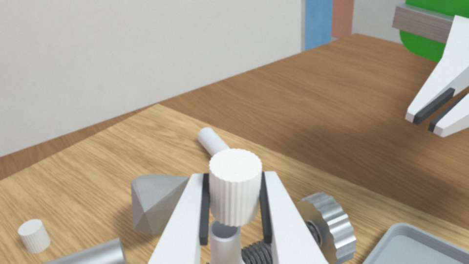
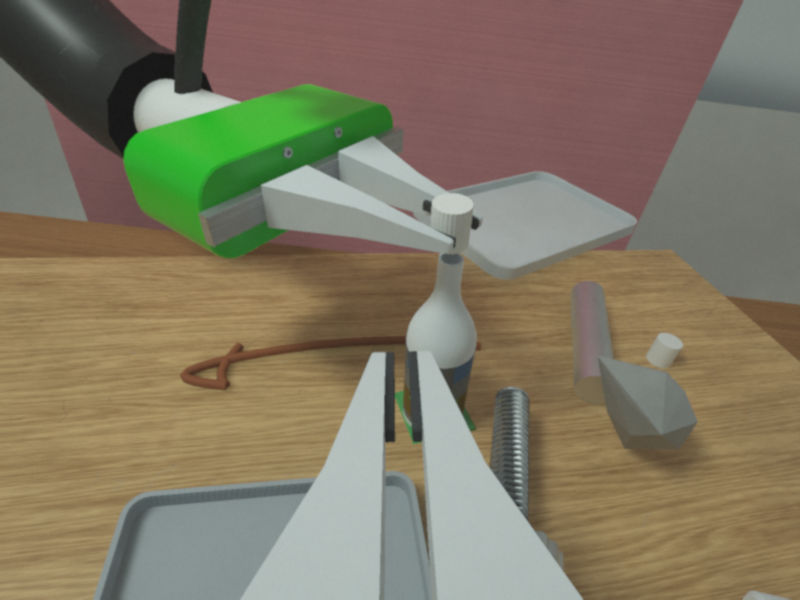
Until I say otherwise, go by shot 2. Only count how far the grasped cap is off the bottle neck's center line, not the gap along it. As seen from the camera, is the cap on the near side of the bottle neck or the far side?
near
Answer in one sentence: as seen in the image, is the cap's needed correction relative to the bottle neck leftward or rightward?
Its needed correction is rightward.
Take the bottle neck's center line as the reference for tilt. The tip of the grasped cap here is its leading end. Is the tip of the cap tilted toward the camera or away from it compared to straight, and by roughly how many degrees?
Away from the camera, 2°
